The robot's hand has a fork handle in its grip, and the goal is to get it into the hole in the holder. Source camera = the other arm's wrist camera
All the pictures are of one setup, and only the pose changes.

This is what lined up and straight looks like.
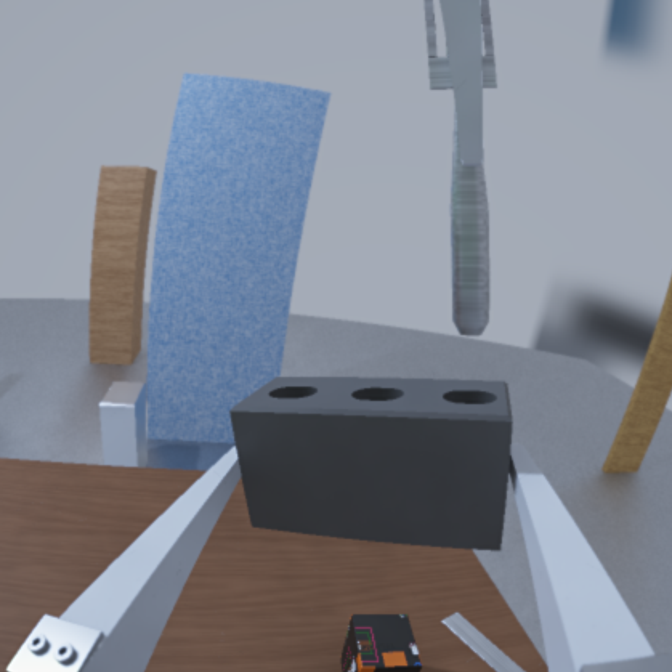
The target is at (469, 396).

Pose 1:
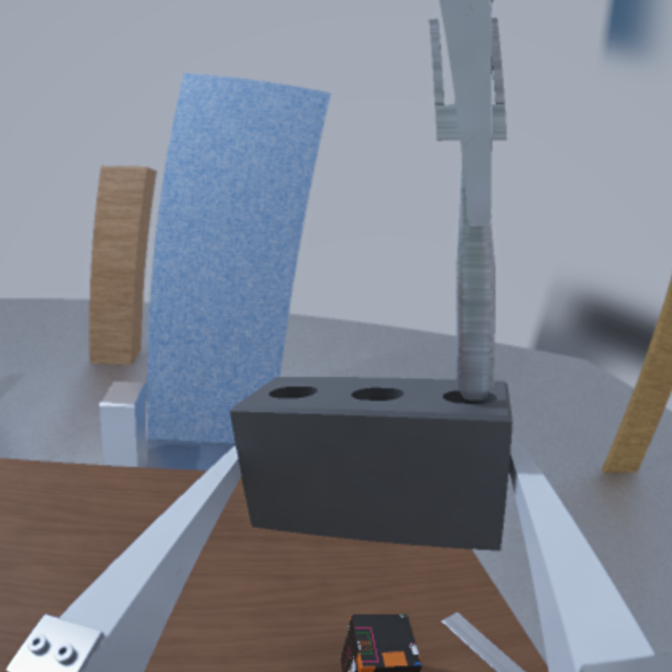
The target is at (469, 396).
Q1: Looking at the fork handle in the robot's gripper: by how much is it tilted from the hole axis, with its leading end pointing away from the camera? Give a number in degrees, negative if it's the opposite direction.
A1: 0.0

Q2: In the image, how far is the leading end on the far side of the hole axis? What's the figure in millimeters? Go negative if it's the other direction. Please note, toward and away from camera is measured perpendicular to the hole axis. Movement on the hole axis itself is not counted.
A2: -6
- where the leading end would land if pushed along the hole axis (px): (474, 403)
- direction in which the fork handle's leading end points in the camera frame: [0.04, 0.92, 0.38]

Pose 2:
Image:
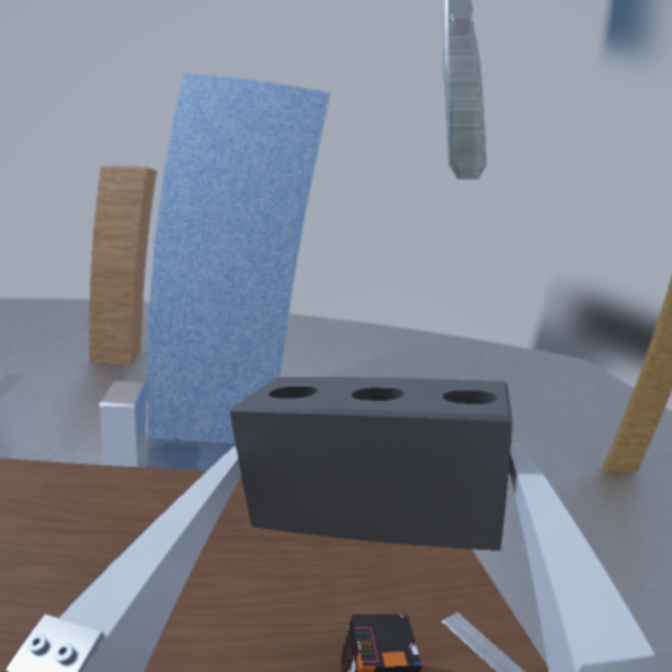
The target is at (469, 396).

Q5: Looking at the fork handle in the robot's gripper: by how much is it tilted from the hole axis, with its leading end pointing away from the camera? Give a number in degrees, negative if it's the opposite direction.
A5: -0.1

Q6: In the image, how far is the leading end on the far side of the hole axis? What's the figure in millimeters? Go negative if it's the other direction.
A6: +1
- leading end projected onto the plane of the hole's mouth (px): (469, 396)
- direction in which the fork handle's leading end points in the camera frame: [0.04, 0.92, 0.38]

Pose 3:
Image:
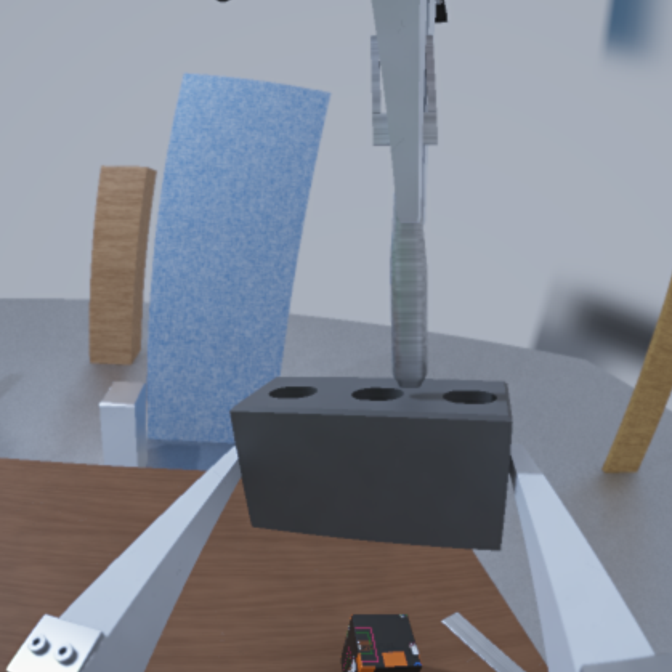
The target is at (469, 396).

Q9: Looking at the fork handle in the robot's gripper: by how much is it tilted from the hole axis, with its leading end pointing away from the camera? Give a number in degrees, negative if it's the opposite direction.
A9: -3.5

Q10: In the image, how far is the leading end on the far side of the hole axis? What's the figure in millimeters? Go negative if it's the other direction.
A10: +1
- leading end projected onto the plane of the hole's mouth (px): (410, 396)
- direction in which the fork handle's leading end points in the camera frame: [0.02, 0.94, 0.33]

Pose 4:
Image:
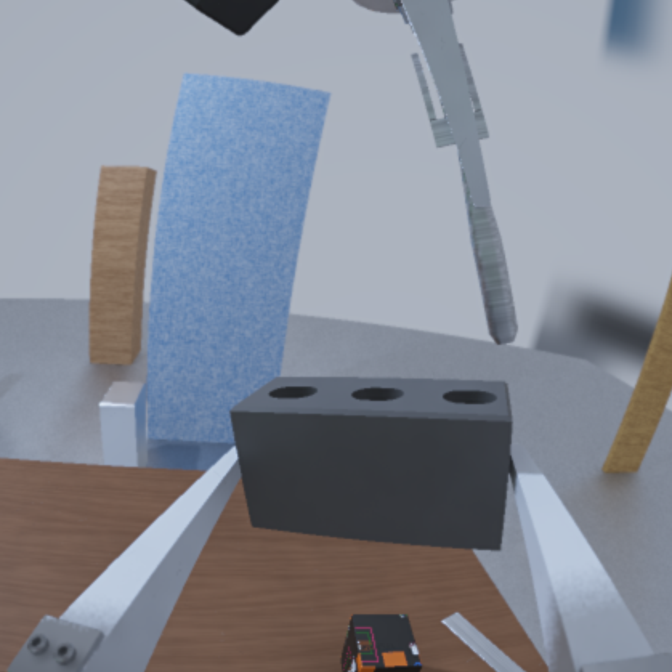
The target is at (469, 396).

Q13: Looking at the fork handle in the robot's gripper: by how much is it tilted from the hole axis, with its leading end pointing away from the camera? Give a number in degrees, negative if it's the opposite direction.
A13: -0.3

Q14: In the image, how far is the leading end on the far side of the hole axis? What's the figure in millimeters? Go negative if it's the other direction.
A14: +30
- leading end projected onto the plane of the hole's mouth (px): (504, 371)
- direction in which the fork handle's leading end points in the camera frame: [0.22, 0.92, 0.33]

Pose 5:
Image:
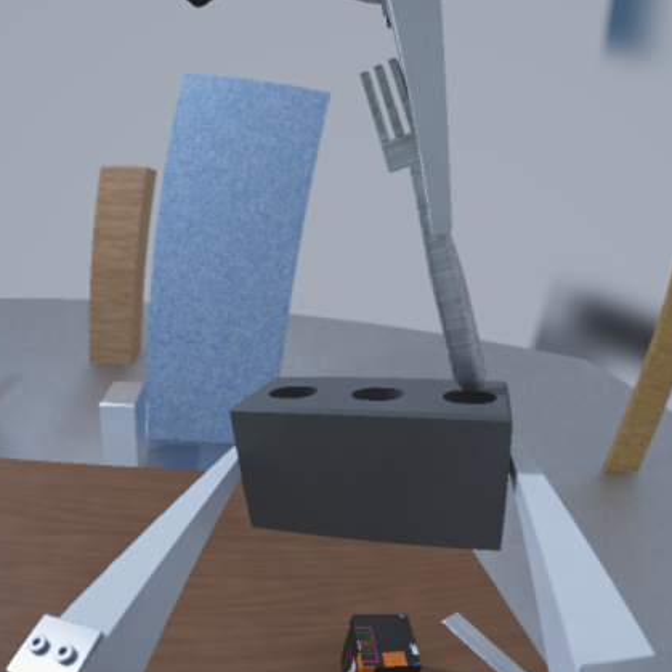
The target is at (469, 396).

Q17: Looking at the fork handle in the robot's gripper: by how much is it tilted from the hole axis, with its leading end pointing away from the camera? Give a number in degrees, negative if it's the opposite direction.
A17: -5.3

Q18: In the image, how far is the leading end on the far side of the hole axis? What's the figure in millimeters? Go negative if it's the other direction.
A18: +5
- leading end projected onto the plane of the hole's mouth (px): (472, 391)
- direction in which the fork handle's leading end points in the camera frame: [0.25, 0.94, 0.25]

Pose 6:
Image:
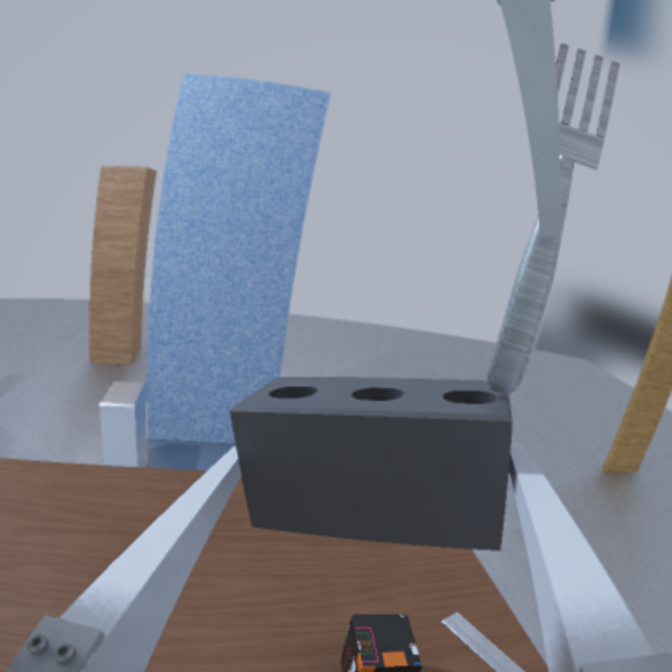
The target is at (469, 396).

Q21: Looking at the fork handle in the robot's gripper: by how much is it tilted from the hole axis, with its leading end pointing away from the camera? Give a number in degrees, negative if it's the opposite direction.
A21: -4.3
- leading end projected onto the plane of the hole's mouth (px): (499, 398)
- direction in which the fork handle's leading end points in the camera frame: [-0.24, 0.90, 0.36]

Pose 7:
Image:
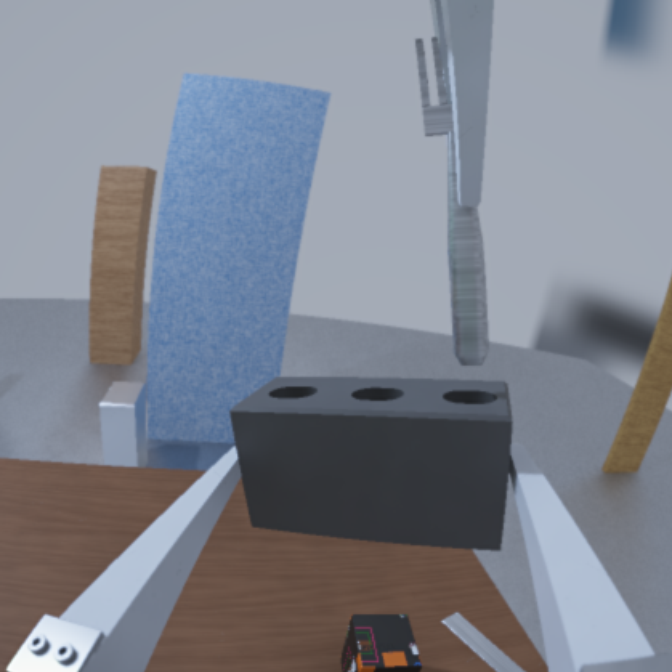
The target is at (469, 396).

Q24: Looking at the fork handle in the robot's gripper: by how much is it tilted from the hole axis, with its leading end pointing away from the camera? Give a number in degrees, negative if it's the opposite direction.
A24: -9.3

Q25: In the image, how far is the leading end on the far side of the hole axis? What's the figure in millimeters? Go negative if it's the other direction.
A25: +2
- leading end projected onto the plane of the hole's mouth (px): (471, 395)
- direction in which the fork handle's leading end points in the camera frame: [0.06, 0.97, 0.22]
